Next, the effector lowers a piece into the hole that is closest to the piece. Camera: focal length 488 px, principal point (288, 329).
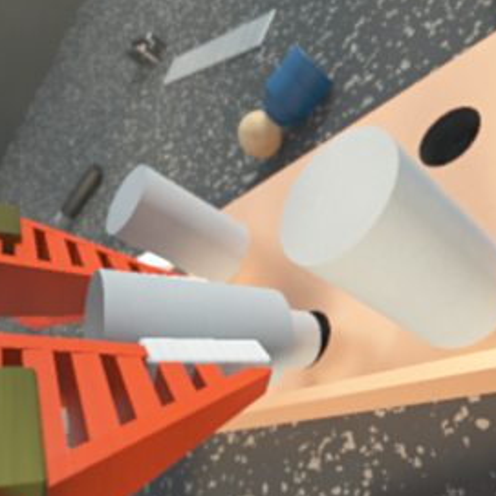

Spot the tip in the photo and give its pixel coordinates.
(304, 340)
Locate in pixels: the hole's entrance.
(307, 339)
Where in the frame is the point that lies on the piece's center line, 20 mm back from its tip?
(209, 334)
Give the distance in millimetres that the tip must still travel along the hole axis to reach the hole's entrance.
3 mm
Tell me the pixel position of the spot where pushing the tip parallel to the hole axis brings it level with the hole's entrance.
(314, 344)
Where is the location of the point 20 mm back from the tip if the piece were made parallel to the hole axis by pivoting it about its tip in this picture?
(224, 302)
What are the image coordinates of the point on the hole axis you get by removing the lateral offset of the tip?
(297, 334)
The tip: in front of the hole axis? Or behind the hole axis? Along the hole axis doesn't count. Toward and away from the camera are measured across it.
In front
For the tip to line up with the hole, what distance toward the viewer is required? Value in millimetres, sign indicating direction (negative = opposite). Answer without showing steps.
-3
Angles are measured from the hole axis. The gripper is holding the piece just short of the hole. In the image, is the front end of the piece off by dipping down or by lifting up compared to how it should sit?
up
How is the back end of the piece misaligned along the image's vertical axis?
Tilted down
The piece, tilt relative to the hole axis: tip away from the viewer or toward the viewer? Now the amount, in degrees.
5.9° toward
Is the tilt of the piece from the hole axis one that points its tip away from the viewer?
No
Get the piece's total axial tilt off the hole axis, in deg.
19.0
